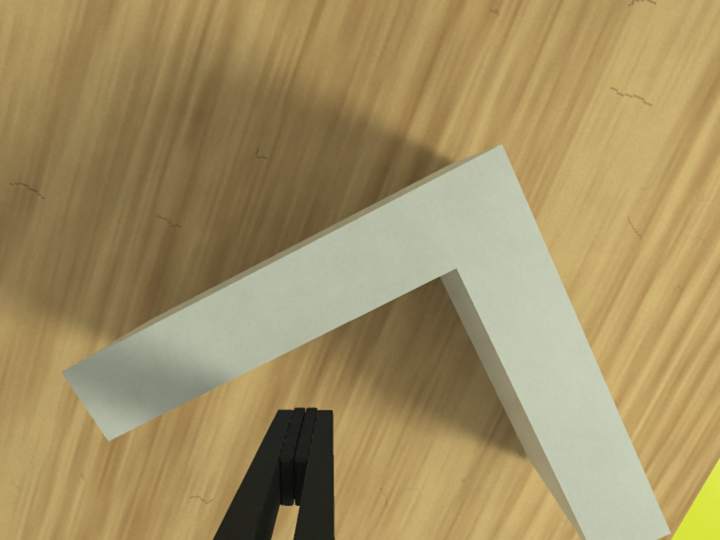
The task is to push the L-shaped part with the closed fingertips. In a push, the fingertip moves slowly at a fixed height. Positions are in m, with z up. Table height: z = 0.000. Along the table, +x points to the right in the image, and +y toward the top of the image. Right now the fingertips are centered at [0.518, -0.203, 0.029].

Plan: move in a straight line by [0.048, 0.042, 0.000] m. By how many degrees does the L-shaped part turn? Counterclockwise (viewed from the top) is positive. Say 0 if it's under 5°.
0

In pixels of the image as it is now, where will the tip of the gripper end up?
[550, 227]

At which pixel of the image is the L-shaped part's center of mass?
[407, 322]

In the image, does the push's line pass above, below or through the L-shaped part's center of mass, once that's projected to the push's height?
Through it
